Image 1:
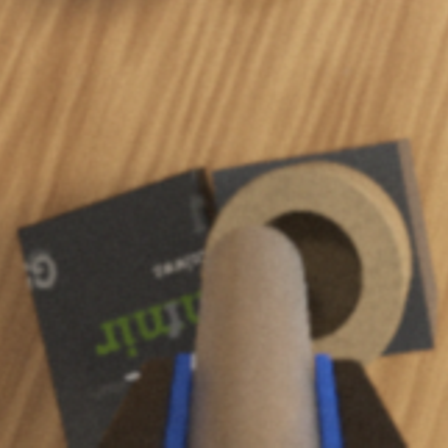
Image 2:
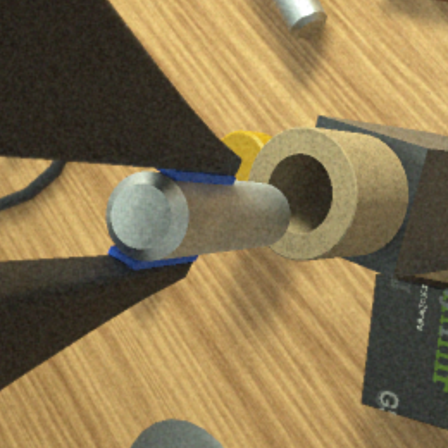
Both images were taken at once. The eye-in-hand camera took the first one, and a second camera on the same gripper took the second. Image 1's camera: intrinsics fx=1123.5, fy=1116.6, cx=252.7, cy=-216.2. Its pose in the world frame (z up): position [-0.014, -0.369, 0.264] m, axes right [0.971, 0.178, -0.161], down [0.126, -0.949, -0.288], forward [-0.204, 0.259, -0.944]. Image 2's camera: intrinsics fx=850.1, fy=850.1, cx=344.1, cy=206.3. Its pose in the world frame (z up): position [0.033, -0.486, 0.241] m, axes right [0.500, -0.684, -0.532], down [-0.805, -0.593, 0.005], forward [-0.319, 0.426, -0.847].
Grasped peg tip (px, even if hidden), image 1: [253, 268]
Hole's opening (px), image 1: [302, 274]
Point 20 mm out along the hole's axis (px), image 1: [284, 293]
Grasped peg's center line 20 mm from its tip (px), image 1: [253, 336]
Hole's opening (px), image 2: [299, 193]
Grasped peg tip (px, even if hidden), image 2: [262, 215]
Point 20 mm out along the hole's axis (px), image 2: [243, 193]
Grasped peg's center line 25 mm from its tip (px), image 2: [221, 215]
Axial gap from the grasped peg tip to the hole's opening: 8.2 mm
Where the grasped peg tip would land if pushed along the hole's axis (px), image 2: [284, 214]
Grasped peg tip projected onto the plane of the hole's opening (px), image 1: [261, 261]

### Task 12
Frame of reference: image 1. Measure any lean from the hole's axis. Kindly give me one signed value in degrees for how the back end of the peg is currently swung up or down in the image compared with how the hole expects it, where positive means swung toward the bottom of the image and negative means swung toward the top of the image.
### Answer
+17°

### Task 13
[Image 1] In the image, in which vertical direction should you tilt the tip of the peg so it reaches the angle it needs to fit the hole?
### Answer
Down

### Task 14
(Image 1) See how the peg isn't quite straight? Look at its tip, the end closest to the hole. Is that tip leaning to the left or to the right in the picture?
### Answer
Left

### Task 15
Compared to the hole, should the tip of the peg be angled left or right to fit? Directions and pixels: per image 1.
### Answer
Right.

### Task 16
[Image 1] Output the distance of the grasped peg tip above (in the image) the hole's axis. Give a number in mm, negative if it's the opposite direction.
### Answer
1.7
